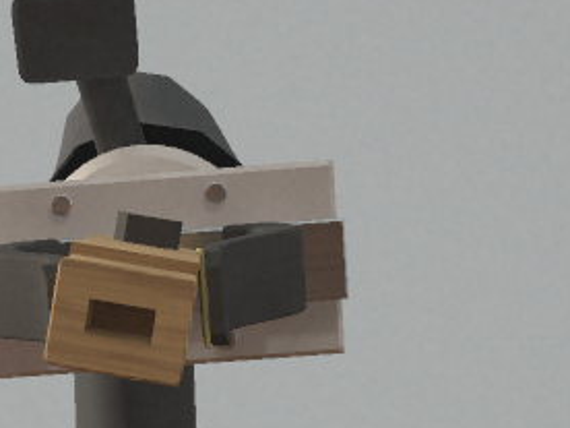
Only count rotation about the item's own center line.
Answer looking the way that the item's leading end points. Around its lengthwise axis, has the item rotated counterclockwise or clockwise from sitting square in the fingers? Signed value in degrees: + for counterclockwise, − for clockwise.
+14

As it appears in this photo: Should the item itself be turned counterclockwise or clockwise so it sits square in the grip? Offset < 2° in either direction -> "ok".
counterclockwise

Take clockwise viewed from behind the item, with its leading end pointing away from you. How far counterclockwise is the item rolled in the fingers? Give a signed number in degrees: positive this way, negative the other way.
+14

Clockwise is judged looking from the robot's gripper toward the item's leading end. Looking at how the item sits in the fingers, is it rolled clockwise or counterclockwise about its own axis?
counterclockwise

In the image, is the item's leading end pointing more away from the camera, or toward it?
toward
